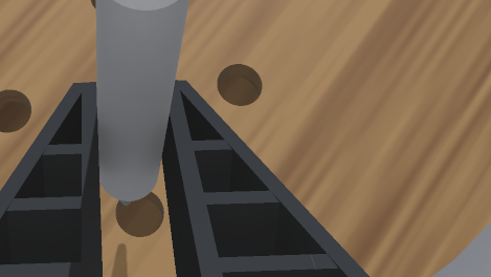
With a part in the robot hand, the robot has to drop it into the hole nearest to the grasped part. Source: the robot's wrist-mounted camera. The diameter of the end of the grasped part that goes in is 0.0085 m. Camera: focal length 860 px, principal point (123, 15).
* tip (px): (125, 201)
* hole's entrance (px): (139, 212)
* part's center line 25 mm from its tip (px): (129, 155)
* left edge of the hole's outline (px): (115, 212)
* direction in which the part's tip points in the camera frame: [-0.02, 0.49, 0.87]
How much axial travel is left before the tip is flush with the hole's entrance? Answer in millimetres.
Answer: Unclear when looking along the axis: probably 0 to 16 mm. A look from the side would settle it.
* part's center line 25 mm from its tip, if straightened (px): (125, 159)
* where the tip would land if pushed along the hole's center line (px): (125, 207)
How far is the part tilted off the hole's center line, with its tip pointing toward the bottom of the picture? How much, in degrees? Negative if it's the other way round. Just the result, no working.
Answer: 1.8
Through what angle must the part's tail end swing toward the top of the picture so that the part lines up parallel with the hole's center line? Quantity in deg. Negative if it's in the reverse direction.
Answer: -1.8
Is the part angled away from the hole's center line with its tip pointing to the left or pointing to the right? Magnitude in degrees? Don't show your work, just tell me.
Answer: left, 1.4°
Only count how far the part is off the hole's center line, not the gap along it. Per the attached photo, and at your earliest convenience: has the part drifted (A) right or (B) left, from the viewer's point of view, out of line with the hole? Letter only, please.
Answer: B
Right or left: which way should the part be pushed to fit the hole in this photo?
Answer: It should be pushed to the right.
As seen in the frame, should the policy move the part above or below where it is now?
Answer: Below
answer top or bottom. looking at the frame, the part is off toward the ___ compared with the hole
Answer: top
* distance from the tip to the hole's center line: 2.9 mm
